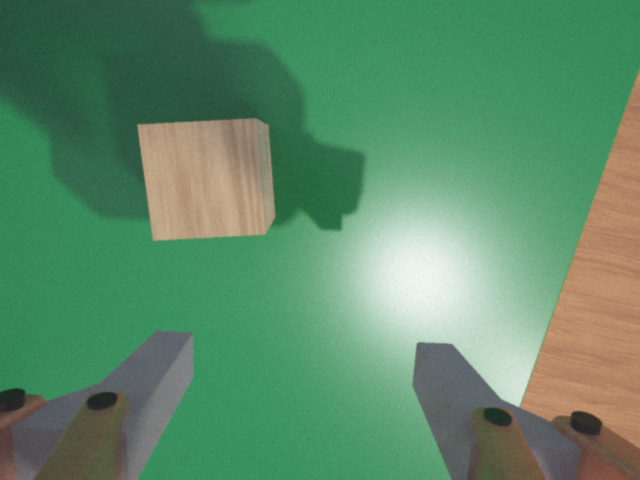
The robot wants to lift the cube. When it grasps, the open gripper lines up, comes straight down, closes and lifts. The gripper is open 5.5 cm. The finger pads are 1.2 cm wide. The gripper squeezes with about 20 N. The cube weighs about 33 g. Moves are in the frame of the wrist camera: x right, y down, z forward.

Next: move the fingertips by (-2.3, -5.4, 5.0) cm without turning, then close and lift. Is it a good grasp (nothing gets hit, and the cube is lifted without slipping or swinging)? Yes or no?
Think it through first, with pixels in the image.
Open fingertips: (169, 168) and (321, 176)
Their height above the table: 2.2 cm
Way in: a finger hits the cube at (153, 189).
Answer: No

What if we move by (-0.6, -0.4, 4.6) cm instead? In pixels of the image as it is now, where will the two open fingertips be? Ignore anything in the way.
(213, 310) and (368, 317)

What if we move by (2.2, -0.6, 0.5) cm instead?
(283, 327) and (494, 337)

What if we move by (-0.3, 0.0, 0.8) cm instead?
(188, 347) and (395, 356)
